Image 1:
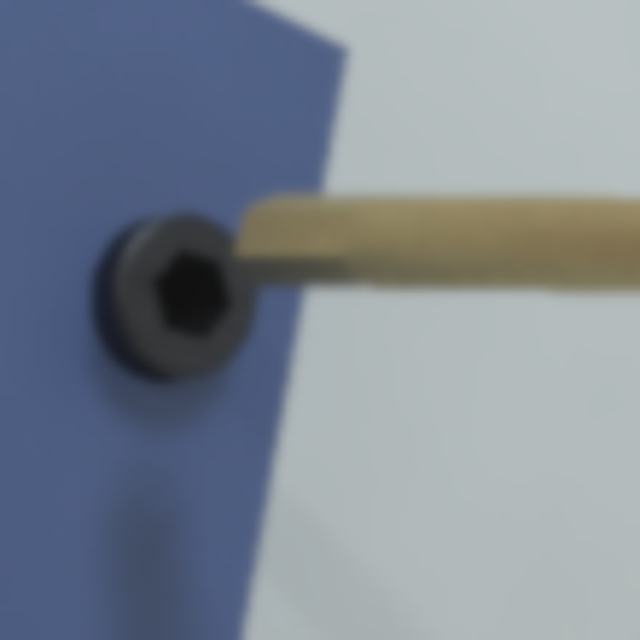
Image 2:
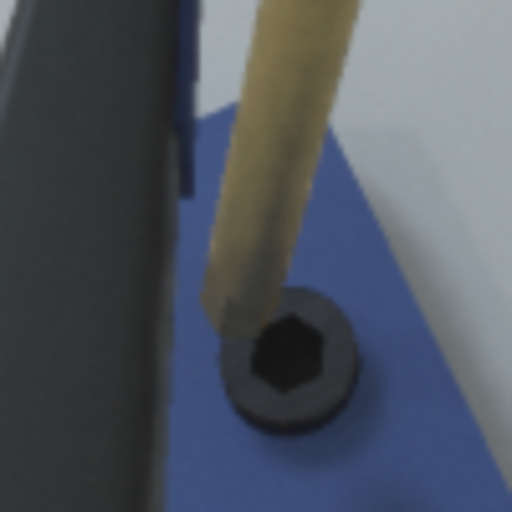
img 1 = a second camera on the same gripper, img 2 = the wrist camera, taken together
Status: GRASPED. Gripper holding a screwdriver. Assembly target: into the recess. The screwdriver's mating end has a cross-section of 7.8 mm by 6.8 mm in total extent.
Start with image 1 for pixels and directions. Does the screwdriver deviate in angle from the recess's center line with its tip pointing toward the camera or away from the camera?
toward

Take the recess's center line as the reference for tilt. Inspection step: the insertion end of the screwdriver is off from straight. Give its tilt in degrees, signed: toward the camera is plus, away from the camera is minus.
6°

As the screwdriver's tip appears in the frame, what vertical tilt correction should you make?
Tip tilted down

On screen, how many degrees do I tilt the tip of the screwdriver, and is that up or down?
10°, down

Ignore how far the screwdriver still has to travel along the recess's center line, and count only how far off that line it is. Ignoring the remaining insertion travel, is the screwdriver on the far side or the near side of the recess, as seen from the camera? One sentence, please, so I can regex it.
It is on the near side.
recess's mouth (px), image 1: (193,294)
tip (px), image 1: (262,240)
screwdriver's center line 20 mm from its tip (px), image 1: (487,243)
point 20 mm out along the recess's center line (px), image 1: (390,258)
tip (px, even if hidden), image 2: (238,304)
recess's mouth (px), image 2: (287,353)
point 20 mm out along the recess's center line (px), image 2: (267,263)
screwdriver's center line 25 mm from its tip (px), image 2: (264,193)
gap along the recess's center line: 9.8 mm
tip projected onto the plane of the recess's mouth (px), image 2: (249,346)
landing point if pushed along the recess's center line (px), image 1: (166,258)

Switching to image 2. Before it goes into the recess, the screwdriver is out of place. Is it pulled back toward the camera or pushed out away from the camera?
Pushed out

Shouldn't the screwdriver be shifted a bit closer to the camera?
Yes

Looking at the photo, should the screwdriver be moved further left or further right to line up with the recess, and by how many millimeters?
Further right, 3.6 mm
